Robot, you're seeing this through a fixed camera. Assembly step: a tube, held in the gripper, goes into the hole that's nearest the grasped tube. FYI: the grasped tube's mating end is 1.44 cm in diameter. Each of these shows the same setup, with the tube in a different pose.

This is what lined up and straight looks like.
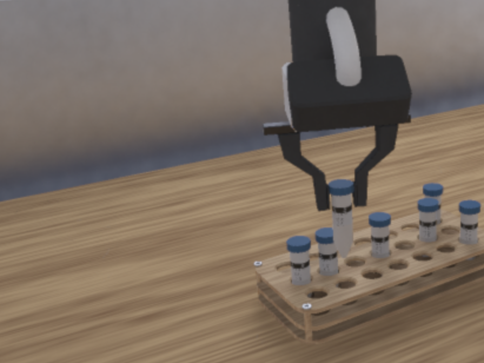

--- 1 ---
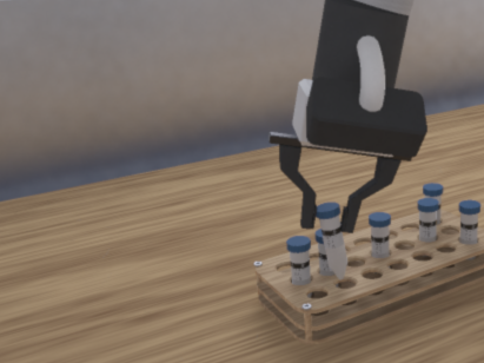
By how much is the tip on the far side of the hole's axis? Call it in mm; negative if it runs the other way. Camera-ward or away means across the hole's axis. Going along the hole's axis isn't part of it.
-3
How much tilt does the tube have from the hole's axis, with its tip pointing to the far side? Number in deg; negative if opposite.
-2
